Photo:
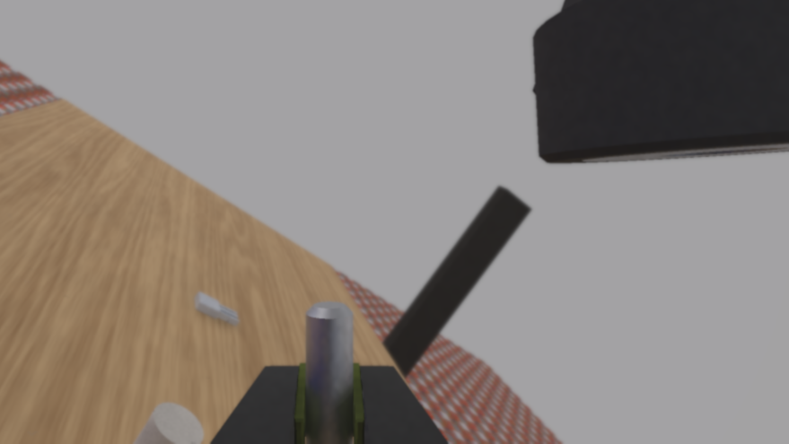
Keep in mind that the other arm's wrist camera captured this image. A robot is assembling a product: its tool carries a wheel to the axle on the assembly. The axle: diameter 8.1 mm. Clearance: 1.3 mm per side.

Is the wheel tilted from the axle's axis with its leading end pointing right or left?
Right

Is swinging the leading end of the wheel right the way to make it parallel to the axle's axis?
No

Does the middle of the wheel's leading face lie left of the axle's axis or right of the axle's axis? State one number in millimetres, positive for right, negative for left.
48.6

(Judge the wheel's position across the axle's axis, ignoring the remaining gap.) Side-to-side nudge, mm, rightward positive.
-48.6 mm

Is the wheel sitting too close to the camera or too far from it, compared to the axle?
Too close

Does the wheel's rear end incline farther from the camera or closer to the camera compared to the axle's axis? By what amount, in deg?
Closer, 2°

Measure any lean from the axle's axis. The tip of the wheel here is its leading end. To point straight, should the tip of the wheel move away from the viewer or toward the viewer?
toward

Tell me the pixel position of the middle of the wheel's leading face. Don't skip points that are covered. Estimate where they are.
(719, 152)

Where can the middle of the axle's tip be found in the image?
(329, 304)

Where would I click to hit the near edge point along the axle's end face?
(324, 308)

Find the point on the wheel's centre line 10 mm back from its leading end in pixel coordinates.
(714, 57)

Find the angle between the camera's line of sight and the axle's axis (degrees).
78°

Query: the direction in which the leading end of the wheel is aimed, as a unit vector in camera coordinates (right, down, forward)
[0.05, 1.00, -0.01]

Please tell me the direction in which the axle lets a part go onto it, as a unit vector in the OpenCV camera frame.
[0.00, 1.00, -0.02]

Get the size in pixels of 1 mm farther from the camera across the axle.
2.1

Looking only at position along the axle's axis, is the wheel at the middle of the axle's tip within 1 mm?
No

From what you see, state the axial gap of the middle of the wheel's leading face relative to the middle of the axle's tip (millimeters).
23.2 mm

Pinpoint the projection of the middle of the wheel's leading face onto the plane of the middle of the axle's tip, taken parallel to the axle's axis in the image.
(723, 375)

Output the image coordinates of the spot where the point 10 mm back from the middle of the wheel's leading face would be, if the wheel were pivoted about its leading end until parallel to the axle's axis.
(718, 57)
